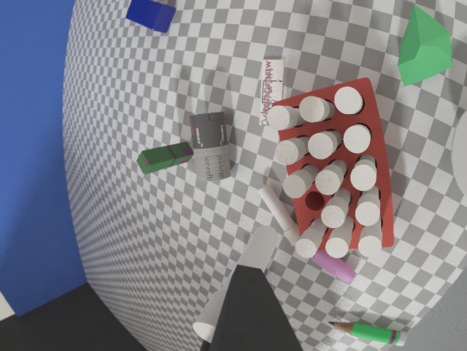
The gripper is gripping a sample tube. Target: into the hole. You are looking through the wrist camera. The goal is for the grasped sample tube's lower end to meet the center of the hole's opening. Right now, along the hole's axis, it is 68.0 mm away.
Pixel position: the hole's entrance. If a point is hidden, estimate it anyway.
[314, 201]
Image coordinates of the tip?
[267, 234]
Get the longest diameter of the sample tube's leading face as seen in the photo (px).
22 px
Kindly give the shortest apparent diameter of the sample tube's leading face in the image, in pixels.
17 px
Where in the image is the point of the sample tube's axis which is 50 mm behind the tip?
[224, 314]
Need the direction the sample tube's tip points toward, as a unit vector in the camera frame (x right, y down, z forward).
[0.40, -0.38, 0.84]
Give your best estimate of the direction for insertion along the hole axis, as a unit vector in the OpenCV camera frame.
[0.55, -0.24, 0.80]
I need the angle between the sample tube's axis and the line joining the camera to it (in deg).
40°
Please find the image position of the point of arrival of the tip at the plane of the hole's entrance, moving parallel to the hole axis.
[307, 193]
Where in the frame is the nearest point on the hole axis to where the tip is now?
[277, 246]
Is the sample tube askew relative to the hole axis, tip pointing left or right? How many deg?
Left, 10°
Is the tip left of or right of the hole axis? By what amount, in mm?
Left, 5.9 mm
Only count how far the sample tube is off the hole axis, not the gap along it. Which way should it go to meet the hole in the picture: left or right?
Right
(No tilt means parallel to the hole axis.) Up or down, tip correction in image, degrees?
Down 7°
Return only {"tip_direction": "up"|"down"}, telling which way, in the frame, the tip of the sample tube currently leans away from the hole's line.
{"tip_direction": "up"}
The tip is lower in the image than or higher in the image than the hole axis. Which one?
Higher
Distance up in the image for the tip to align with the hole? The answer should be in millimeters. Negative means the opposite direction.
-5.0
